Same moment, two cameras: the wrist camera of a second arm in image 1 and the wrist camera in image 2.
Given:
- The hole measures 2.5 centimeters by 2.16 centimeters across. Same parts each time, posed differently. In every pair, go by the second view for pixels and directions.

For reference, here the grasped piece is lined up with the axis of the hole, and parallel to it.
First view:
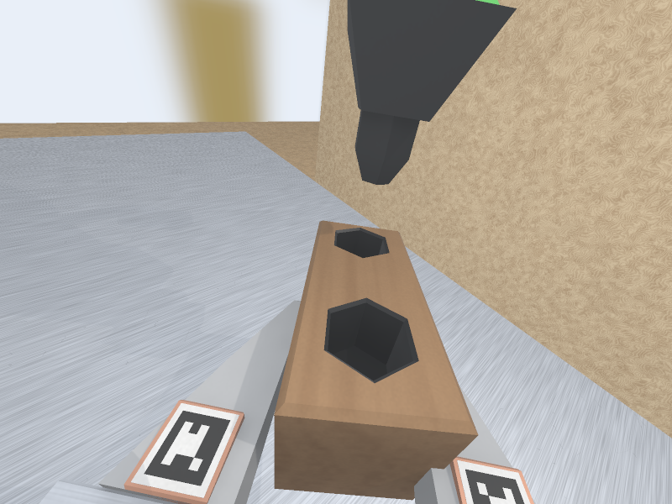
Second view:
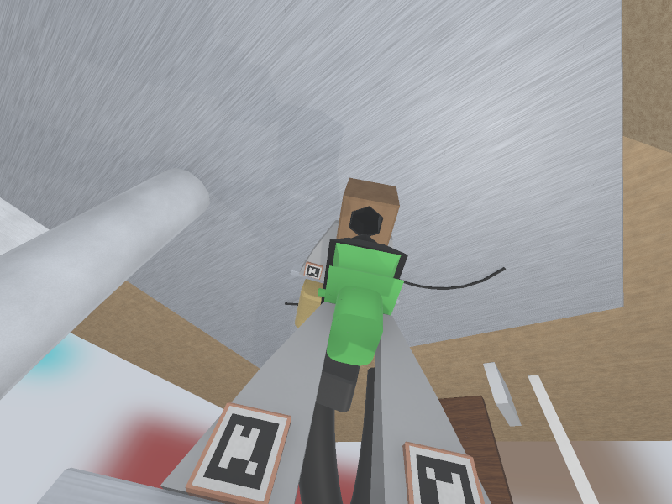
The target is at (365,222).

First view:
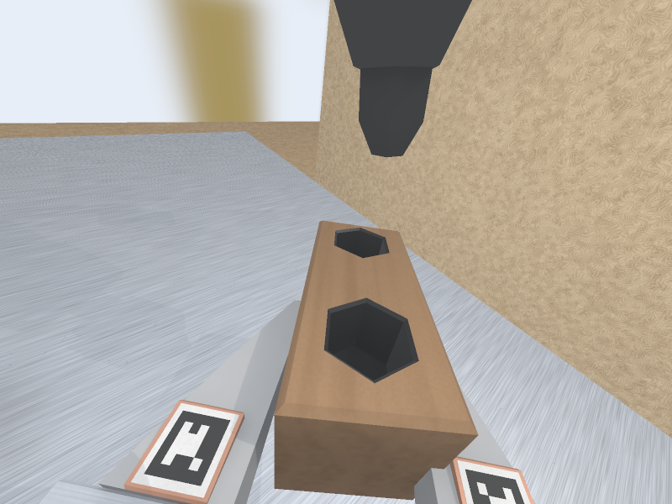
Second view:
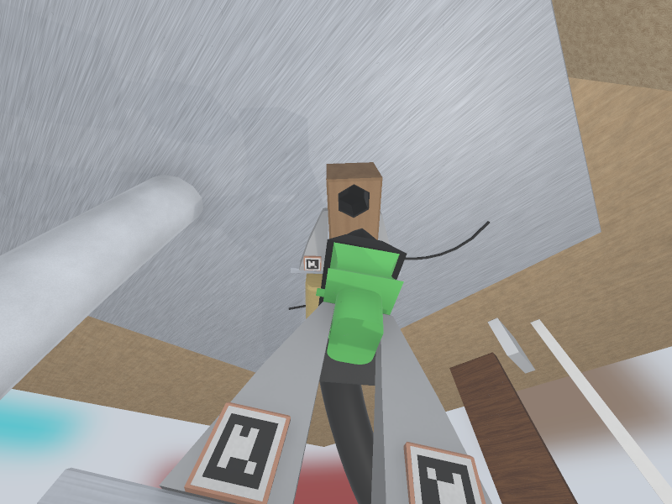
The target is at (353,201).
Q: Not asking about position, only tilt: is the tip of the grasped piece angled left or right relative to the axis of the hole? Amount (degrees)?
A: Right, 8 degrees
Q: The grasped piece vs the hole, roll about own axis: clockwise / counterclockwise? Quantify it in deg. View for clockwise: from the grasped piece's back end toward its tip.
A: Clockwise, 10 degrees
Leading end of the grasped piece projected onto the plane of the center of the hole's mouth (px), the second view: (355,210)

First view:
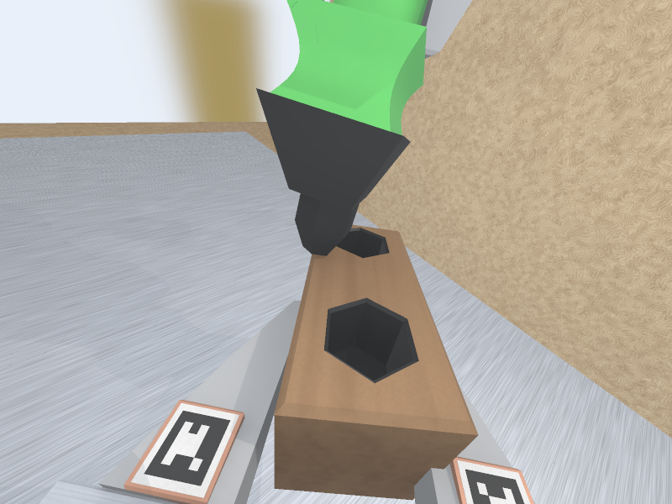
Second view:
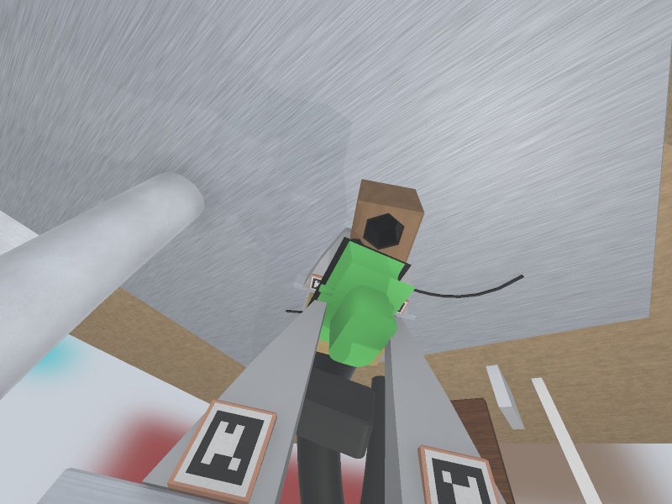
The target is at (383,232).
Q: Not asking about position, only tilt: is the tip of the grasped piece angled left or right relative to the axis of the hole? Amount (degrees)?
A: Left, 8 degrees
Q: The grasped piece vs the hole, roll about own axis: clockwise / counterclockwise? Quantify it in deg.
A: Clockwise, 17 degrees
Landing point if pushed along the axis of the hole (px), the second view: (351,244)

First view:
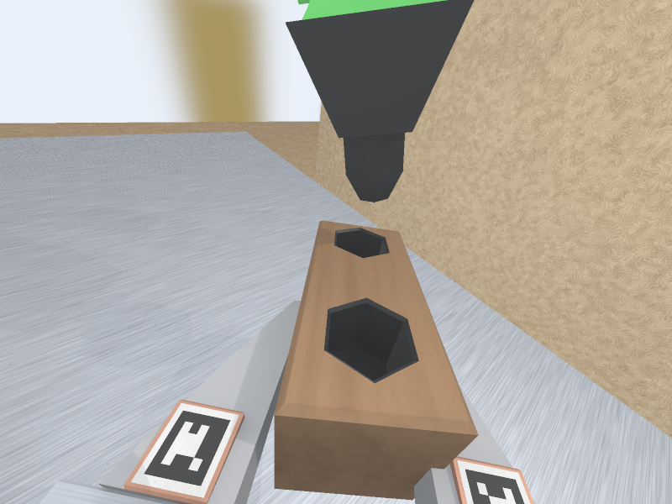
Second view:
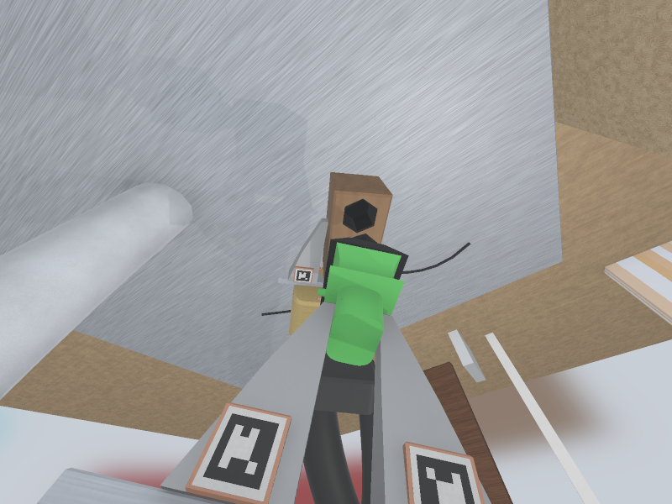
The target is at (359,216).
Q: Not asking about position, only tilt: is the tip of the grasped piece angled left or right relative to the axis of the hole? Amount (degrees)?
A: Right, 12 degrees
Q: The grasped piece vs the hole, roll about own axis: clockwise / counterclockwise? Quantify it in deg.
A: Clockwise, 3 degrees
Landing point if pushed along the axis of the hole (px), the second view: (358,224)

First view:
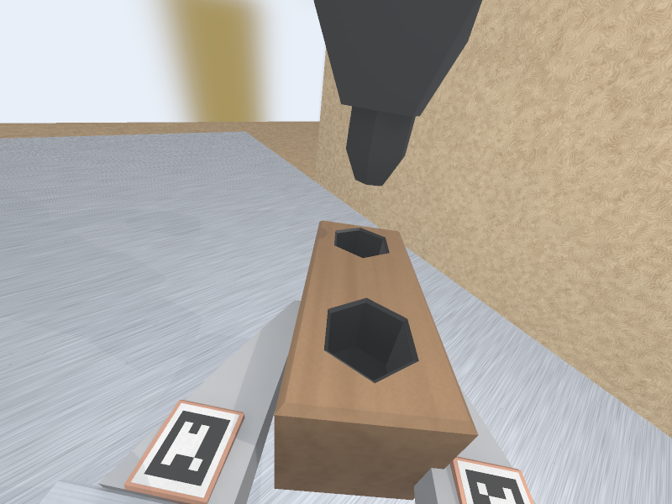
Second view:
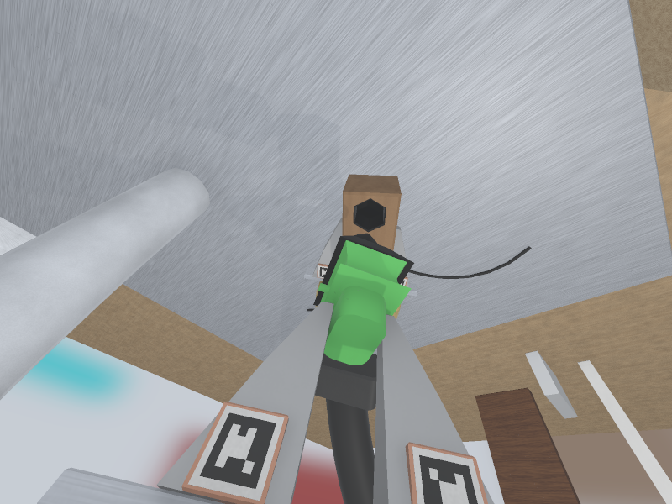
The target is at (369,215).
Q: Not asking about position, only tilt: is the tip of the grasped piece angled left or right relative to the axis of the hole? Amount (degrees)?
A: 0 degrees
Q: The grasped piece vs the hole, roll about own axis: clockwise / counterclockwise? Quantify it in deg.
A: Clockwise, 19 degrees
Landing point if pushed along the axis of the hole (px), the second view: (365,221)

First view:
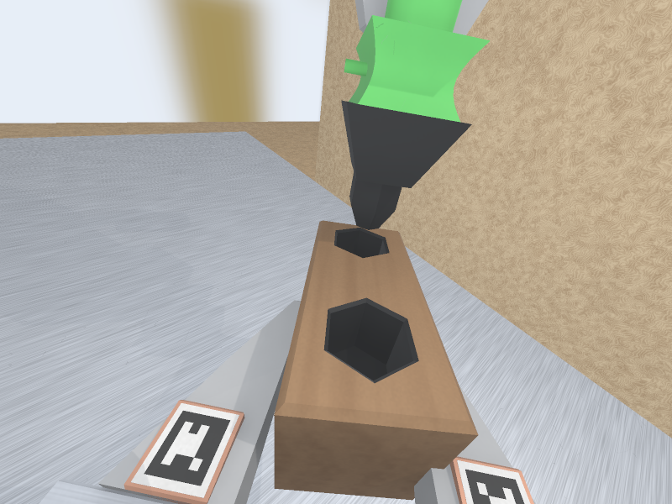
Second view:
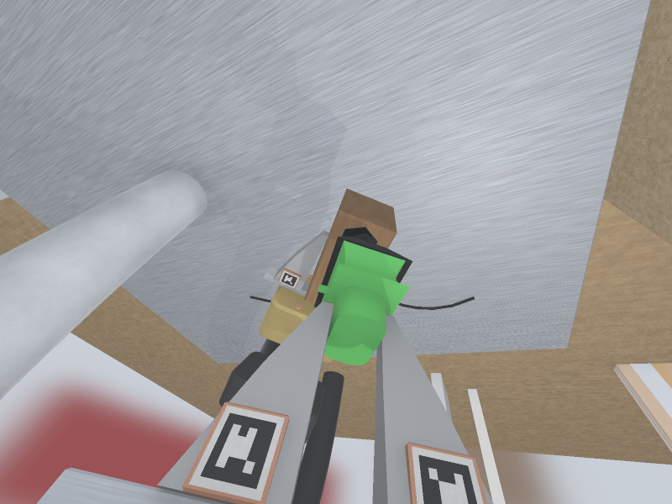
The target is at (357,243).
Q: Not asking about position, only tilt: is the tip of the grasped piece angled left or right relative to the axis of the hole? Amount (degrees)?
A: 0 degrees
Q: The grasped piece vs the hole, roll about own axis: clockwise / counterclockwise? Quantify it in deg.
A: Counterclockwise, 3 degrees
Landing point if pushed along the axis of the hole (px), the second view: (363,237)
